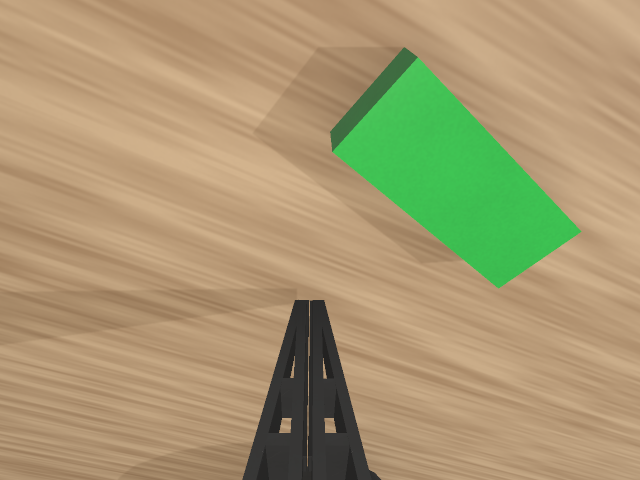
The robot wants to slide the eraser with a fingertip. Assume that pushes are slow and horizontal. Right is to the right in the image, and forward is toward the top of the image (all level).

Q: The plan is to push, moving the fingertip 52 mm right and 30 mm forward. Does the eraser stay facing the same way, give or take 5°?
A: No

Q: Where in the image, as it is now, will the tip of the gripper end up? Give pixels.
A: (520, 216)

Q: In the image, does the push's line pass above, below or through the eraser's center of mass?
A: Below it

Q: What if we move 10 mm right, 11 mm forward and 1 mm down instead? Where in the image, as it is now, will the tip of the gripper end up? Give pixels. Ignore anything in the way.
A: (345, 275)
